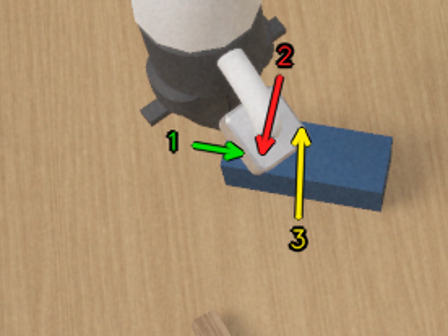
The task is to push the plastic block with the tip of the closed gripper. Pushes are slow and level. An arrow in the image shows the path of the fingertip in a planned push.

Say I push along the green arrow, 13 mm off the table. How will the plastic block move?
It slides along with almost no turn.
